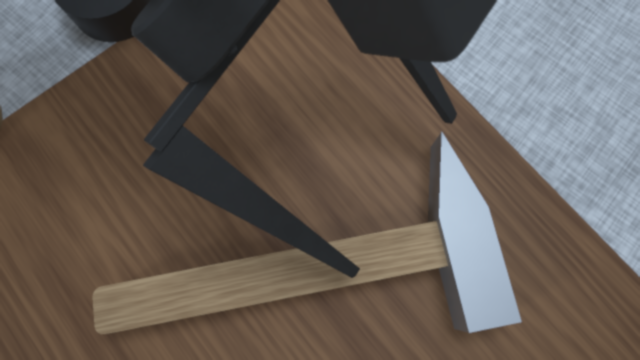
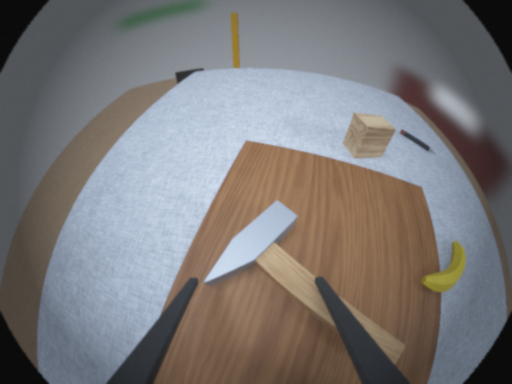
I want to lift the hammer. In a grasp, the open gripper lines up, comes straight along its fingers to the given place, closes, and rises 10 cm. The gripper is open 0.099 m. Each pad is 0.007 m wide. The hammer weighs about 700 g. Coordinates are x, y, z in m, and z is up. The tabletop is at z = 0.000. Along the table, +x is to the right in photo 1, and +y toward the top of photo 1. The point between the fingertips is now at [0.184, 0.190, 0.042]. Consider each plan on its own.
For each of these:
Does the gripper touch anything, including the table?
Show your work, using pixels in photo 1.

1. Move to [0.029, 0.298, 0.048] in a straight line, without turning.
Path of the gripper's tip: [404, 192] to [142, 17]
Height above the table: 0.042 m to 0.048 m
Nothing is in the way.
Answer: No.

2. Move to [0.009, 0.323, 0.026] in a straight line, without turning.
Path of the gripper's tip: [404, 192] to [129, 3]
Height above the table: 0.042 m to 0.026 m
Nothing is in the way.
Answer: No.
